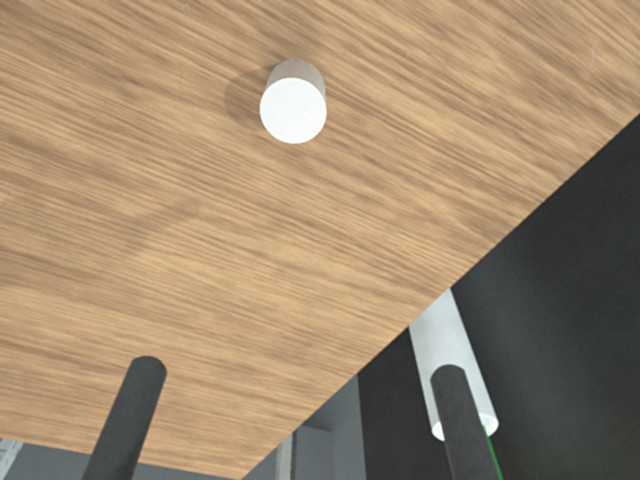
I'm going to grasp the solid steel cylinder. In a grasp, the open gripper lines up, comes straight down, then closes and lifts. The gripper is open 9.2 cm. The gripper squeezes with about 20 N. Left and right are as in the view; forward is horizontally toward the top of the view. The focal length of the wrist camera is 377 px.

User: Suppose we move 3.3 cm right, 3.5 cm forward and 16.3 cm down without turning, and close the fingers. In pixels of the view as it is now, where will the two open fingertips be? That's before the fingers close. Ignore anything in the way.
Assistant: [287, 98] and [433, 106]

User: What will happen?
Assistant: A finger hits the solid steel cylinder on the way in.

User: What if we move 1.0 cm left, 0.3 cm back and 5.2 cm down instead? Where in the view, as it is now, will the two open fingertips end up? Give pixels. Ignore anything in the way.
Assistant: [182, 267] and [381, 274]

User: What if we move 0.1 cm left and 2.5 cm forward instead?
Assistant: [145, 320] and [443, 329]

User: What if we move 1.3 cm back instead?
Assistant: [176, 384] and [423, 390]
